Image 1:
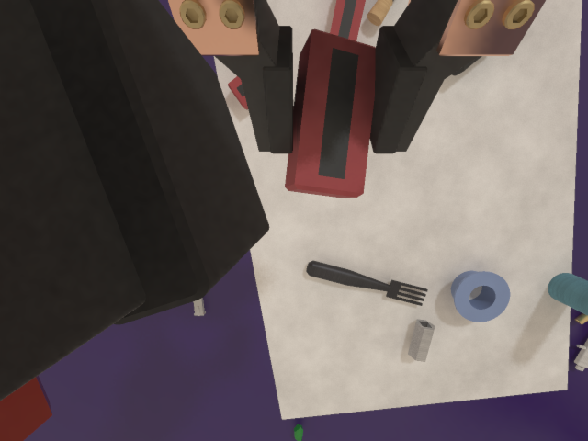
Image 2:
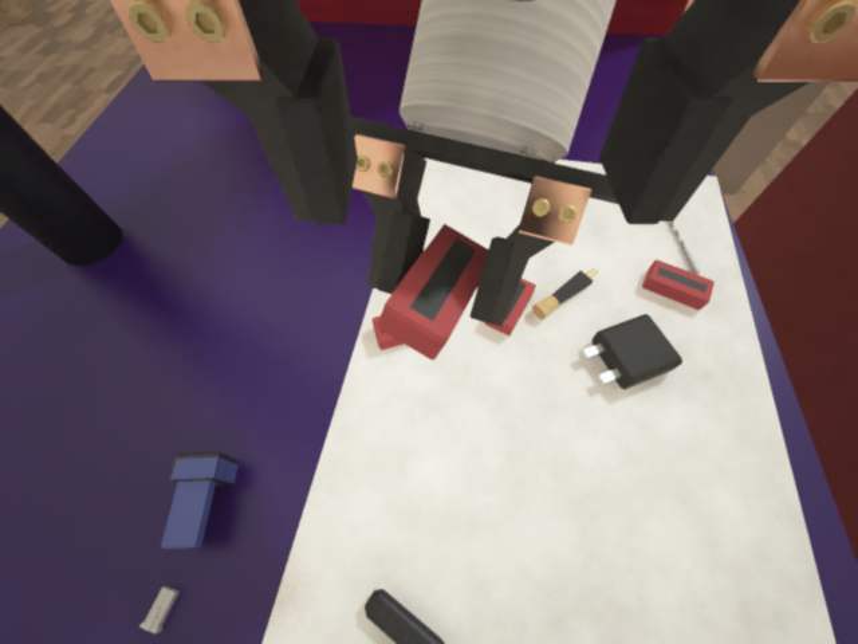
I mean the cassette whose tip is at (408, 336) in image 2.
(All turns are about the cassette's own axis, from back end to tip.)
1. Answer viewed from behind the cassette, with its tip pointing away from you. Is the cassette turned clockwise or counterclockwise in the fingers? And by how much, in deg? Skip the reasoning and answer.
counterclockwise, 14.5°
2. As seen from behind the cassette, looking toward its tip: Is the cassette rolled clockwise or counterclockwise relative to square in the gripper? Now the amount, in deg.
counterclockwise, 14.5°
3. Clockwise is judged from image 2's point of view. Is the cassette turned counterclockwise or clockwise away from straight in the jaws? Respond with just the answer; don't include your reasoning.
clockwise
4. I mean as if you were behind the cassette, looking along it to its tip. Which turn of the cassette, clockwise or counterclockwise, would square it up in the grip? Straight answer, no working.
clockwise
